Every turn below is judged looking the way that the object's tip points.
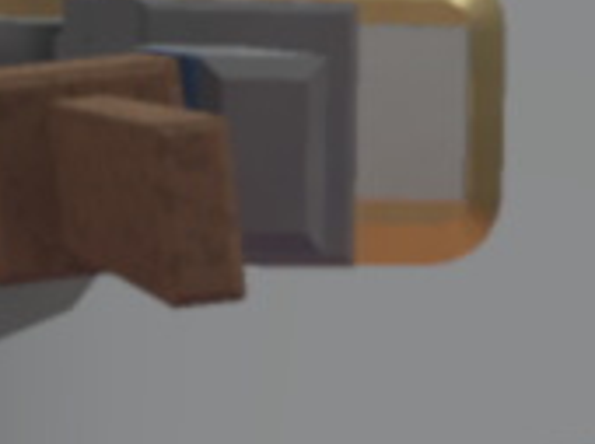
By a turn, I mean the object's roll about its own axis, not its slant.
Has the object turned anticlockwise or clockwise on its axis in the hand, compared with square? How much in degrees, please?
Clockwise, 7°
